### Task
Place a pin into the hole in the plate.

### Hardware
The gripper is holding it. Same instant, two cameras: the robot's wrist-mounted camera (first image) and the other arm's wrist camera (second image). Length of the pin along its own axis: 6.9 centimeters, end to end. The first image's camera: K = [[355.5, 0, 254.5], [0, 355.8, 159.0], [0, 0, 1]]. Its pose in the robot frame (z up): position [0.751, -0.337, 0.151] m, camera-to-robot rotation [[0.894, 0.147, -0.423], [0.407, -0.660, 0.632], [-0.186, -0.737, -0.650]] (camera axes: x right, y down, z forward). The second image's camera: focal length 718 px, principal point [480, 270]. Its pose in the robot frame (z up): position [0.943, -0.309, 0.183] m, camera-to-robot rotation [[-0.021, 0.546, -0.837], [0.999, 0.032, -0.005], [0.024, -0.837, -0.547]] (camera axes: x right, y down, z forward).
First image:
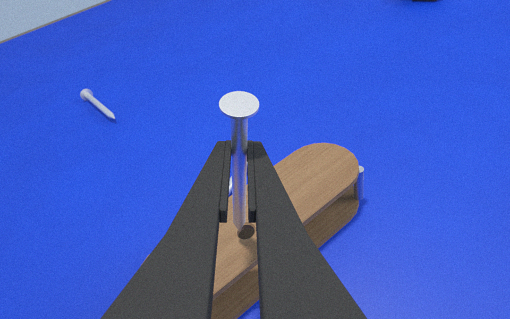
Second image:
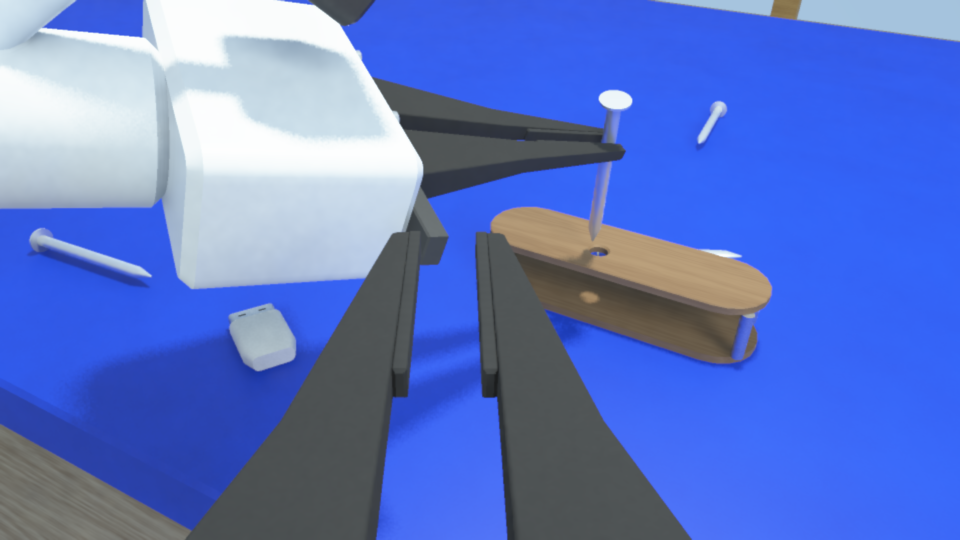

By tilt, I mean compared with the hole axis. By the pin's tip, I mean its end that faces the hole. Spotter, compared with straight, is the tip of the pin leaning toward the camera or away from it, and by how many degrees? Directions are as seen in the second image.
Away from the camera, 14°

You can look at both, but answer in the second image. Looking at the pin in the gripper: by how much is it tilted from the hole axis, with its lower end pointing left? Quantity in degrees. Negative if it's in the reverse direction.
2

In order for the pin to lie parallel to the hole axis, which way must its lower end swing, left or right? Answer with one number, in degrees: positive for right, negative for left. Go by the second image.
2
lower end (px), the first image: [239, 230]
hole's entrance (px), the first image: [245, 230]
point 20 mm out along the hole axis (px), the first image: [235, 200]
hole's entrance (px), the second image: [598, 250]
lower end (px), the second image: [592, 240]
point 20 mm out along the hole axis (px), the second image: [604, 208]
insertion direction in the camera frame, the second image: [-0.02, 0.84, 0.55]
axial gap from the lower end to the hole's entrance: 4.2 mm
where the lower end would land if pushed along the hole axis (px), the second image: [591, 249]
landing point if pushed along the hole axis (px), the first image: [241, 236]
